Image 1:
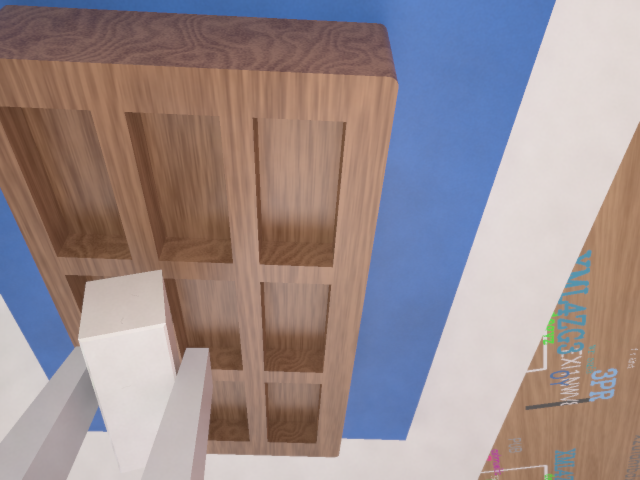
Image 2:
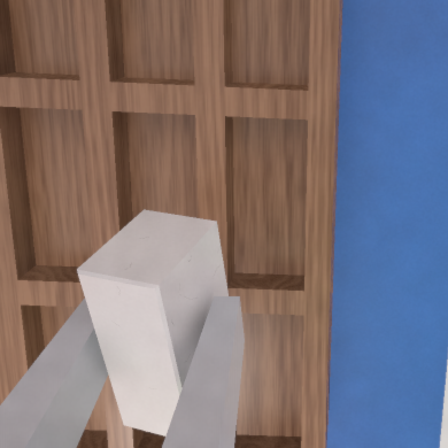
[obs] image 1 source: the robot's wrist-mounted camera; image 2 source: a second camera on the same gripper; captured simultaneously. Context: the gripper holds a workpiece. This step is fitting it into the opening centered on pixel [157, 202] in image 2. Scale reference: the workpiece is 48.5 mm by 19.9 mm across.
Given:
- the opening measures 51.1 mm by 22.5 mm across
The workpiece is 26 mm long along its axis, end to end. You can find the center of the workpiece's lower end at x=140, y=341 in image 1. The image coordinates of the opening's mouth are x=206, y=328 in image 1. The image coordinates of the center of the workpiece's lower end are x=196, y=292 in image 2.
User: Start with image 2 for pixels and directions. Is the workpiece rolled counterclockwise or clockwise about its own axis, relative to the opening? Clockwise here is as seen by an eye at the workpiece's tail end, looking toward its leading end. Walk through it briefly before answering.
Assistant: Across its leading end, its midline runs from x=164, y=286 to x=228, y=298
Matched to the opening, that would run from x=164, y=285 to x=228, y=299
So it's rolled about 2° counterclockwise
Answer: Counterclockwise
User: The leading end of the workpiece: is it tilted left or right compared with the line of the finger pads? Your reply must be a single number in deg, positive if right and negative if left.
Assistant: 16
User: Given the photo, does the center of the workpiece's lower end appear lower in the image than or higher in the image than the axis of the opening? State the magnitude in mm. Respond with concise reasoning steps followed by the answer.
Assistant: Leading end at x=196, y=292, opening at x=157, y=202
Gap along the axis ≈ 18.6 mm
Pushed straight in, it lands at x=212, y=263
Its miss has a component of 60.7 px toward the bottom of the picture
Scale that way ≈ 3.29 px/mm
Offset = 60.7 / 3.29 = 18.4 mm
Answer: 18.4 mm lower
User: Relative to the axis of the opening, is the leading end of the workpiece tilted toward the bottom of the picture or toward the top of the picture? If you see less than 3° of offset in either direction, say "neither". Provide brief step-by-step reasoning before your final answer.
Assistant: Leading end at x=196, y=292
20 mm back along its center line: x=152, y=346
If it were straight, that would be at x=173, y=331
The difference has a component of 17.6 px toward the bottom of the picture
At about 3.87 px/mm, that's 17.6 / 3.87 = 4.5 mm
Its tail end leans asin(4.5 / 20) = 13° that way, so its leading end points toward the top of the picture
Answer: Up
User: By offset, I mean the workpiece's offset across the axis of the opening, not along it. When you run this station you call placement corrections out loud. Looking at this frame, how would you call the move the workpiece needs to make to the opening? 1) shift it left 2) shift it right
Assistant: 1
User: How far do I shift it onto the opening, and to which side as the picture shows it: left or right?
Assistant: 14.2 mm to the left
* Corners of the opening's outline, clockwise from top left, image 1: x=162, y=278, x=234, y=280, x=243, y=370, x=183, y=368
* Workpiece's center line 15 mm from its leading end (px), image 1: x=141, y=376
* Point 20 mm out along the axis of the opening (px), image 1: x=197, y=379
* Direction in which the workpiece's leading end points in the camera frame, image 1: [-0.28, -0.48, 0.83]
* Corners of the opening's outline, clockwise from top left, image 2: x=111, y=111, x=195, y=114, x=200, y=287, x=122, y=284
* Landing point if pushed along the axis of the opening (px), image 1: x=154, y=294
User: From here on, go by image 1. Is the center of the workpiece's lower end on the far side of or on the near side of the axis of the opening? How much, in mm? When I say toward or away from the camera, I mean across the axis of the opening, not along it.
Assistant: 13.1 mm to the near side
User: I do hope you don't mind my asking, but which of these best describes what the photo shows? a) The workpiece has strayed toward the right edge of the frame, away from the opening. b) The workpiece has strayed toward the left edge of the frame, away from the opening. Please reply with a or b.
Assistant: b
